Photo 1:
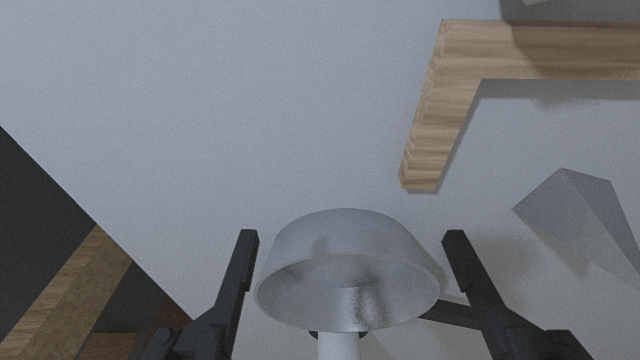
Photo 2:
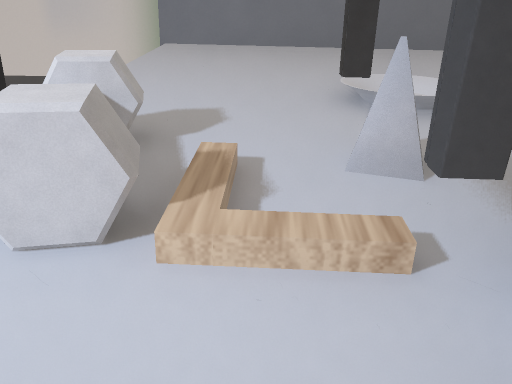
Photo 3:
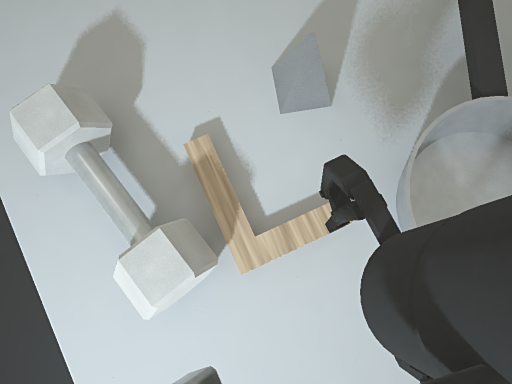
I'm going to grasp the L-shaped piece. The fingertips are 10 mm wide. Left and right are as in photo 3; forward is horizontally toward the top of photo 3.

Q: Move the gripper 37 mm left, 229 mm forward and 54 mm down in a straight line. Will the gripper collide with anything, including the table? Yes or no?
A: Yes
